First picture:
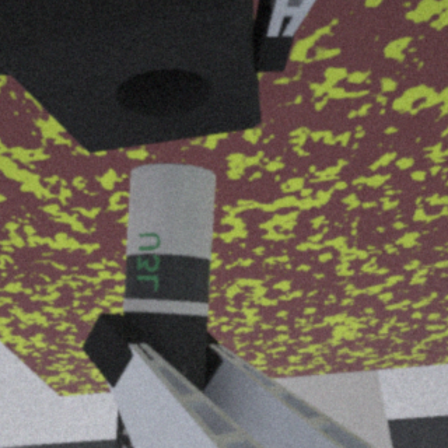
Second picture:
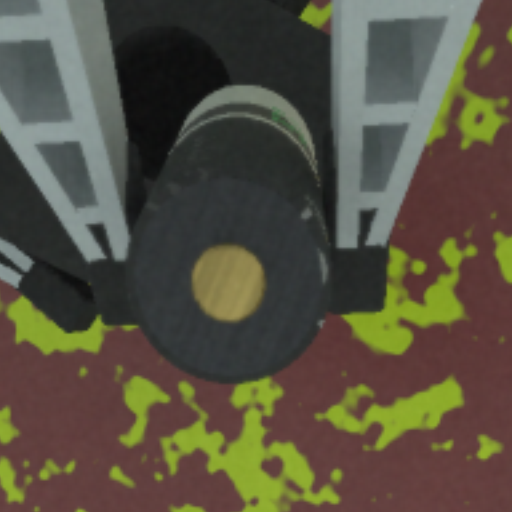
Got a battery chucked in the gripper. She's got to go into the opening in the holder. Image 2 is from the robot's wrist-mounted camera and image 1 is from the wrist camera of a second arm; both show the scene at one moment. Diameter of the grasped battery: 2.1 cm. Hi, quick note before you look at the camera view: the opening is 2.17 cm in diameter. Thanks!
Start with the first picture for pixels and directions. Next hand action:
Tilt the battery's back end 6° right and 5° towards the camera, pivoting on its tip. Move the battery 1.3 mm left and 15.2 mm towards the camera. Then guide it straight in.
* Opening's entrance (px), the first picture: (163, 94)
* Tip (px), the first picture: (173, 173)
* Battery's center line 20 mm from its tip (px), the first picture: (168, 254)
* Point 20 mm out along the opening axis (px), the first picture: (168, 181)
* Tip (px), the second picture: (245, 164)
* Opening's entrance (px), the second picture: (166, 106)
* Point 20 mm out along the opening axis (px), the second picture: (152, 100)
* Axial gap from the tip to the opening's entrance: 13.0 mm
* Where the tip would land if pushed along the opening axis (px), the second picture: (248, 164)
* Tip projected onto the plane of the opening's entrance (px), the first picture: (170, 123)

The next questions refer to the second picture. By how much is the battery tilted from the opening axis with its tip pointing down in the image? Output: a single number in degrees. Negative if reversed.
-8

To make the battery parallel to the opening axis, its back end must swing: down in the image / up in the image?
Up
